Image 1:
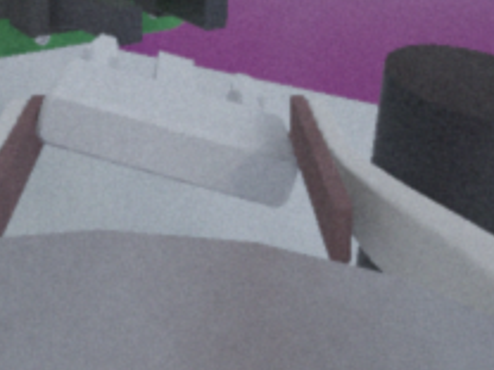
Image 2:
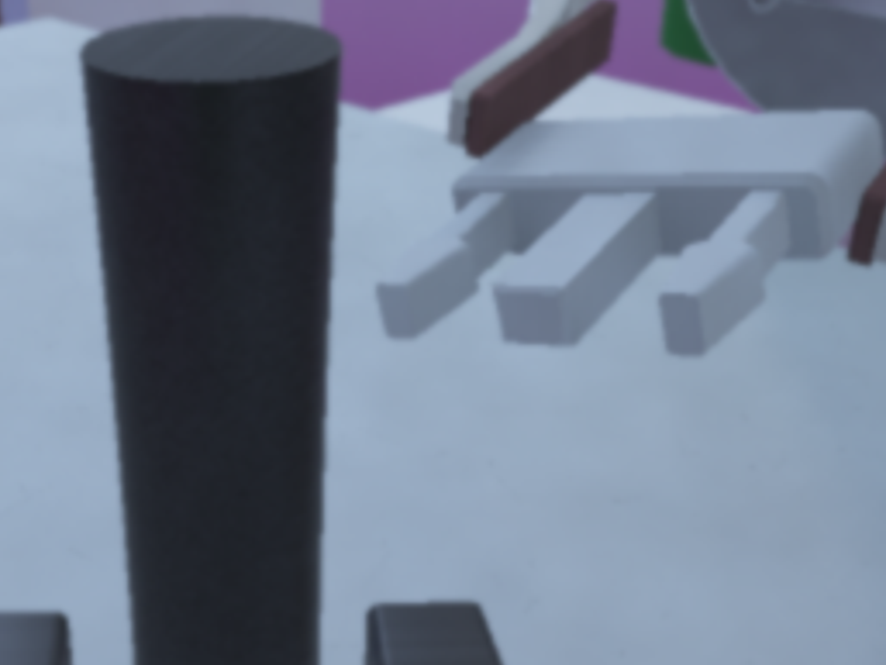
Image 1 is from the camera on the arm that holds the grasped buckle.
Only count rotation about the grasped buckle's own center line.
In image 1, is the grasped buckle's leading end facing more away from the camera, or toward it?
away
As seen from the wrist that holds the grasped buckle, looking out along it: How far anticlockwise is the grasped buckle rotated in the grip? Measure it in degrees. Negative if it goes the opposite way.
-16
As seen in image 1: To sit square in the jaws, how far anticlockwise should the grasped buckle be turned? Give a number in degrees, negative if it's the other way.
16
